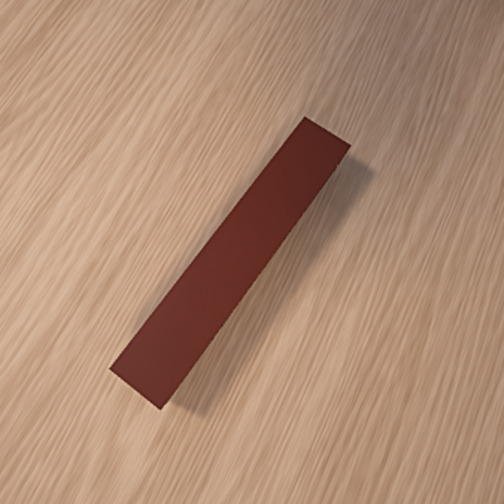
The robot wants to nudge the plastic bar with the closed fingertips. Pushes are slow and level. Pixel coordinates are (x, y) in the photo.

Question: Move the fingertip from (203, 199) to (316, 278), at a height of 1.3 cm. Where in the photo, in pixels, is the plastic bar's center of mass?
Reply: (238, 254)

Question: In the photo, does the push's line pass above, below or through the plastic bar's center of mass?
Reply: Above it

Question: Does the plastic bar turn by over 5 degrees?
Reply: Yes.
